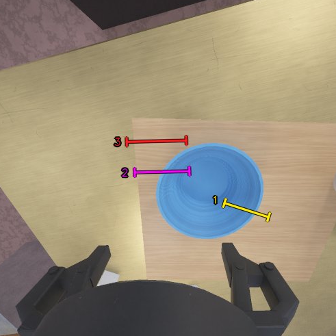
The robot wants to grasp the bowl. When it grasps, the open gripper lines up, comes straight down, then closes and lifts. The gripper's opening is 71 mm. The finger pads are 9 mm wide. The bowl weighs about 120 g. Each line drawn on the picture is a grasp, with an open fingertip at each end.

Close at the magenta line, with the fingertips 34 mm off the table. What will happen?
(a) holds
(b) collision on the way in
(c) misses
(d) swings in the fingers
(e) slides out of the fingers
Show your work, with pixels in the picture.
Open fingertips: (134, 172) and (189, 171)
Way in: clear.
The fingers overlap it by 19 mm from their tips.
Width at the pads: 19 mm
Once gripped, the pads press on it about 25° from head-on.
Weight: about 120 g
Center of mass: (206, 187), 60 mm horizontally from the middle of where it's gripped
That's more twist than the pads can resist.
Answer: d
